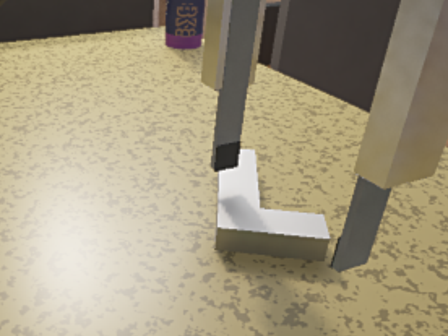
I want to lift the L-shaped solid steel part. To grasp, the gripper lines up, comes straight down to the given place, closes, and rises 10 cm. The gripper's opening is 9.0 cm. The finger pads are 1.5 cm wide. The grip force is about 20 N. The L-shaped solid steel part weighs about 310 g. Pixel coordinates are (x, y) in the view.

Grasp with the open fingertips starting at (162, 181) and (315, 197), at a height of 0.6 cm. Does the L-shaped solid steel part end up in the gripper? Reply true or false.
true
